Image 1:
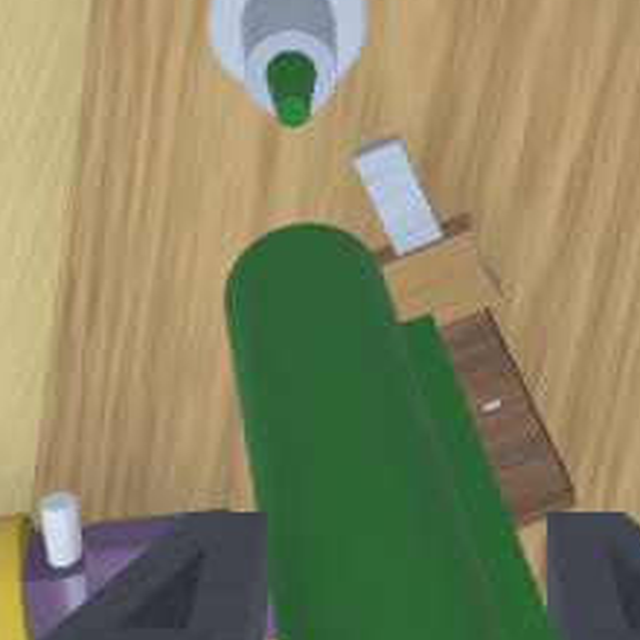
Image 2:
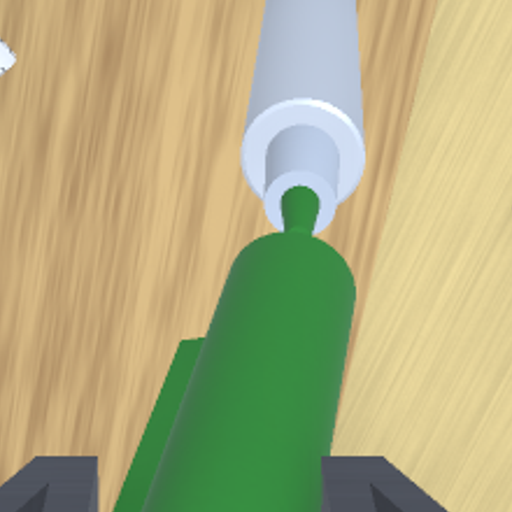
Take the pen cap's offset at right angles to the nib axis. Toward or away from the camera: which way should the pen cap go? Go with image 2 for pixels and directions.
Away from the camera
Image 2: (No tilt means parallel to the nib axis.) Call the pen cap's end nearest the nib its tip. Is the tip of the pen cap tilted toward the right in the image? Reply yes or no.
yes
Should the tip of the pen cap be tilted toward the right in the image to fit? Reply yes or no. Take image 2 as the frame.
no
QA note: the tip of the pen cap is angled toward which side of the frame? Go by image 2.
Right
